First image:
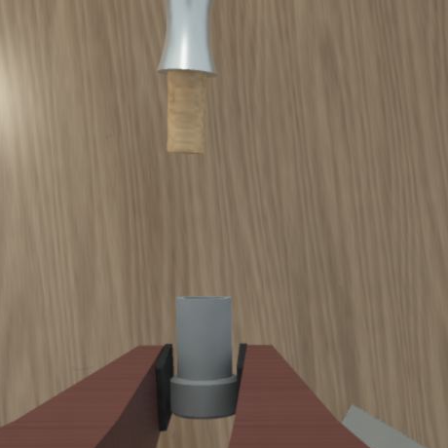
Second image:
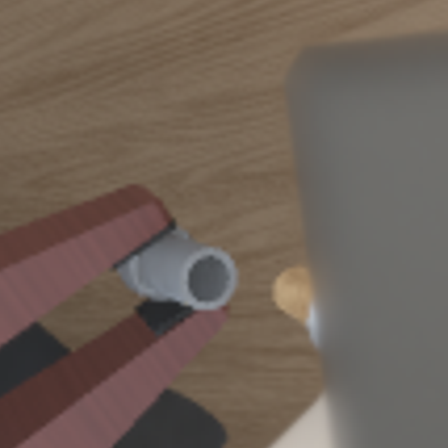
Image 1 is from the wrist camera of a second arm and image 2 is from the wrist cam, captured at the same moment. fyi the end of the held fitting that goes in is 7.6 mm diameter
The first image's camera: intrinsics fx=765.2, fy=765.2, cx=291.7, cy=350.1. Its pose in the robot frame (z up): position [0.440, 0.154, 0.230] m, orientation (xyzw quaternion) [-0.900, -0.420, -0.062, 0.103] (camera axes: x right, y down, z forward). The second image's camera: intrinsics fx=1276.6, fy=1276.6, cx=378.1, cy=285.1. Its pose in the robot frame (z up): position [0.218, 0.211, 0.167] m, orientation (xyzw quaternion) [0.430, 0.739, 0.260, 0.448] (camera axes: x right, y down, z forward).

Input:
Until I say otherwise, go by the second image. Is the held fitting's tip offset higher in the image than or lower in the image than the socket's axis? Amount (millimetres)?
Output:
Higher, 3 mm
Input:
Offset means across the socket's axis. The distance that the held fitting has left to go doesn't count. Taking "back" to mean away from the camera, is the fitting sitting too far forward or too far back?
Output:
too far forward
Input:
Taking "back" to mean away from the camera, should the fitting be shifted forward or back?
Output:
back
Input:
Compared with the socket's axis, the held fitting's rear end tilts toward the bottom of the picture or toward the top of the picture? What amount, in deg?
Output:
Down, 5°
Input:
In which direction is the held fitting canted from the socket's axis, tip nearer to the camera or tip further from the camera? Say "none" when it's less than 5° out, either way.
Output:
none
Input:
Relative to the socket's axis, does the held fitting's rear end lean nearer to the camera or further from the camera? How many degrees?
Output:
0°
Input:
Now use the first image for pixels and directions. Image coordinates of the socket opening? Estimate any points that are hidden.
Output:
x=203, y=297
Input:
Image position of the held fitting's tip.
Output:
x=186, y=152
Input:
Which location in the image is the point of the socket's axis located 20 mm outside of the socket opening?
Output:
x=202, y=198
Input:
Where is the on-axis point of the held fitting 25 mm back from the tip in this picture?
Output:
x=188, y=20
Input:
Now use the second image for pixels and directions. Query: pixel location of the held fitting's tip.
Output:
x=293, y=289
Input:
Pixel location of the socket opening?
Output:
x=208, y=279
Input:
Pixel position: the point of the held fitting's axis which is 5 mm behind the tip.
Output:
x=309, y=297
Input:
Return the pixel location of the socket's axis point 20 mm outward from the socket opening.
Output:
x=265, y=300
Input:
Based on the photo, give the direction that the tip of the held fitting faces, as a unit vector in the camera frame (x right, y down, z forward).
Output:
[-0.54, -0.26, 0.80]
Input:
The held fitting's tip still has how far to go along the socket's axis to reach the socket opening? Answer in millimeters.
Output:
29 mm
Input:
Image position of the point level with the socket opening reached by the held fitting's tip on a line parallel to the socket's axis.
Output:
x=207, y=258
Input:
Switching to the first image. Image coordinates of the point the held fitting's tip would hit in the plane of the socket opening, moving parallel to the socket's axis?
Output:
x=188, y=297
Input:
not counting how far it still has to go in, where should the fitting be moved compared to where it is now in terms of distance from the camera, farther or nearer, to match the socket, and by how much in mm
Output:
nearer, 2 mm
